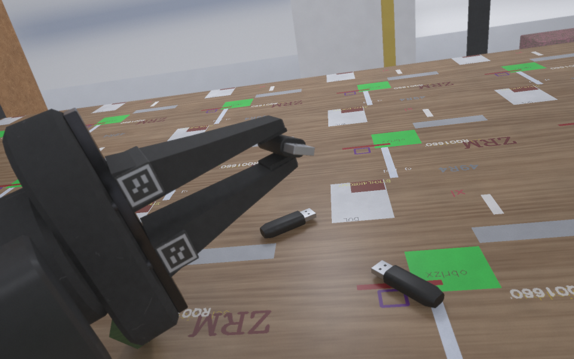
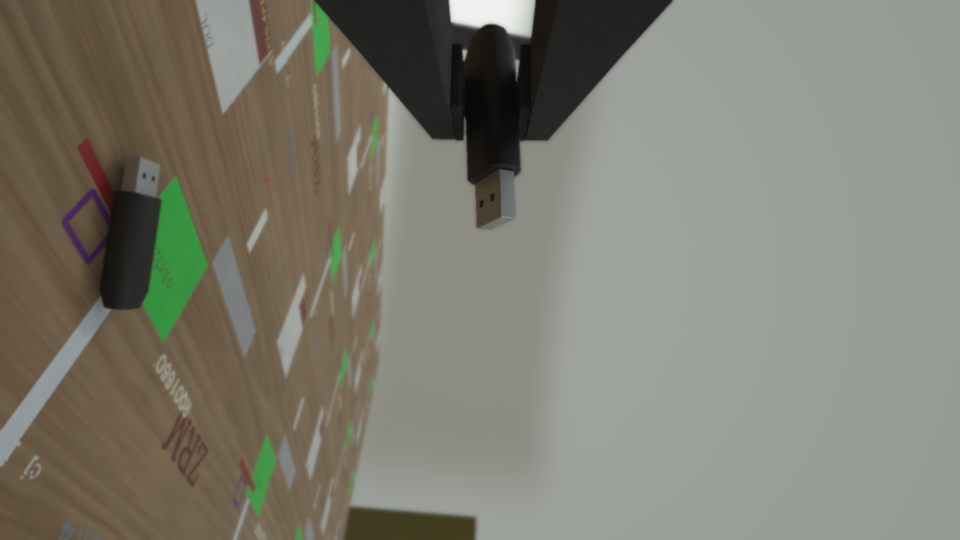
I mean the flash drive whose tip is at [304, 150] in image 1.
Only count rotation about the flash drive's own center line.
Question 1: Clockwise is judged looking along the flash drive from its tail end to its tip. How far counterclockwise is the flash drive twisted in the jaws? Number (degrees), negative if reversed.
30
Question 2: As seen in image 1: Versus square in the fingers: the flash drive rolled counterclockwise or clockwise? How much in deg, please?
Clockwise, 30 deg
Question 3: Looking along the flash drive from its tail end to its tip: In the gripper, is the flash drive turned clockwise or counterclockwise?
Counterclockwise
